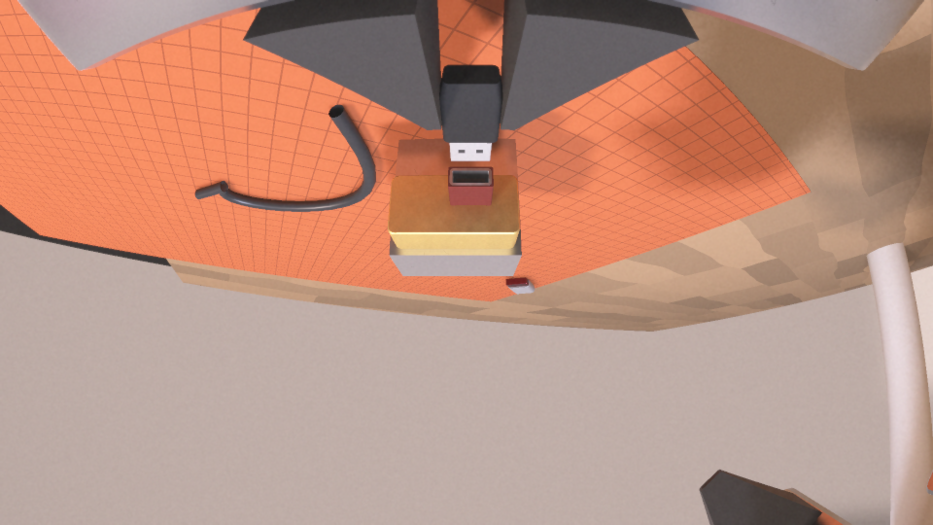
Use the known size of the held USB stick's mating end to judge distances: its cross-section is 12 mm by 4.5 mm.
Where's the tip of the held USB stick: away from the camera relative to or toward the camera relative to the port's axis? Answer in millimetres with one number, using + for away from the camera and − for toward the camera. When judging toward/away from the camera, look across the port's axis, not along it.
1
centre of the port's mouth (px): (470,176)
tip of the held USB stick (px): (470,155)
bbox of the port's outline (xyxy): [452, 170, 489, 182]
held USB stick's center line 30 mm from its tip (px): (471,90)
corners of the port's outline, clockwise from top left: (452,170), (488,170), (489,182), (452,182)
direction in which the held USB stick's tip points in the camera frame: [-0.01, 0.29, 0.96]
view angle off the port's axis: 29°
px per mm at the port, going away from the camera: 2.6
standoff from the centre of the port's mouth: 12 mm
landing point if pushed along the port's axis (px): (470,174)
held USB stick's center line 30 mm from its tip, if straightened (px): (470,90)
